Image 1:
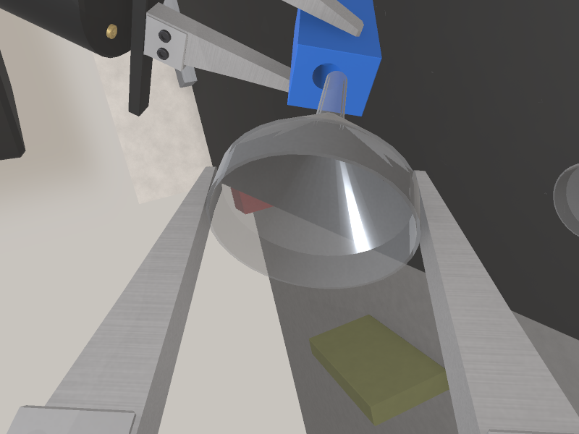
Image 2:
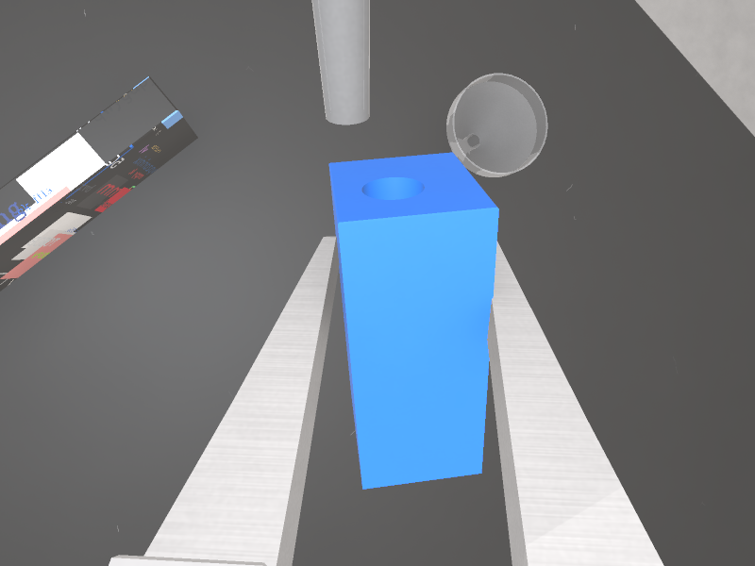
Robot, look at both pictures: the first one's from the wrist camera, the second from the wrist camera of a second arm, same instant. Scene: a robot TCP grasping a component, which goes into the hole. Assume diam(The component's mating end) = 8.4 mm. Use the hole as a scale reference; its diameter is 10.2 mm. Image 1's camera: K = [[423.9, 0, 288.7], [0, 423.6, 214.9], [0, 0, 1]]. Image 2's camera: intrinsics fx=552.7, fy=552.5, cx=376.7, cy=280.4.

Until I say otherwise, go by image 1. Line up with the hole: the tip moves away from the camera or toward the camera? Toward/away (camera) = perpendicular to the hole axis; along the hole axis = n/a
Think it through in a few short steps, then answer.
Image 1: tip at (336, 80), hole at (327, 76)
Image 2: tip at (347, 116), hole at (393, 188)
Let g be the gap along the axis, d the offset away from image 1's camera, and s the offset to the right in image 1
s ≈ 3.0 mm
In image 1 it looks 1.2 mm out along the axis: 0.53 g + 0.85 d - 0.02 s = 1.2
In image 2 it looks 11.1 mm out along the axis: 0.94 g + 0.13 d + 0.33 s = 11.1
Solving: g = 11.5 mm, d = -5.7 mm
=> away
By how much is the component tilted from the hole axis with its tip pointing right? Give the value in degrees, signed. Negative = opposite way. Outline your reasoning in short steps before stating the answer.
Tip at (336, 80)
50 mm back along its center line: (315, 197)
If it were straight, that would be at (340, 200)
The difference has a component of 24.4 px left
At about 4.24 px/mm, that's 24.4 / 4.24 = 5.8 mm
Its rear end leans asin(5.8 / 50) = 7° that way, so its tip points right
=> +7
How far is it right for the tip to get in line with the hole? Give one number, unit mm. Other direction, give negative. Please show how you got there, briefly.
Tip at (336, 80), hole at (327, 76)
Gap along the axis ≈ 11.6 mm
Pushed straight in, it lands at (336, 60)
Its miss has a component of 9.0 px right
Scale that way ≈ 3.01 px/mm
Offset = 9.0 / 3.01 = 3.0 mm
=> -3.0
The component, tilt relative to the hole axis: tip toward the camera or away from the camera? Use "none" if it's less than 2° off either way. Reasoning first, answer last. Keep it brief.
Tip at (336, 80)
50 mm back along its center line: (315, 197)
If it were straight, that would be at (340, 200)
The difference has a component of 2.2 px toward the camera
At about 2.82 px/mm, that's 2.2 / 2.82 = 0.8 mm
Its rear end leans asin(0.8 / 50) = 1° that way, so its tip points away from the camera
=> none
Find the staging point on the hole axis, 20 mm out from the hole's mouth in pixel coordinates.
(327, 113)
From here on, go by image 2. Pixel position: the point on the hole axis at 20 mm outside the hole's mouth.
(388, 57)
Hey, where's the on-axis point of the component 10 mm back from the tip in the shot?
(343, 48)
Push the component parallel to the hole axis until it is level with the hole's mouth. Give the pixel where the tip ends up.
(353, 188)
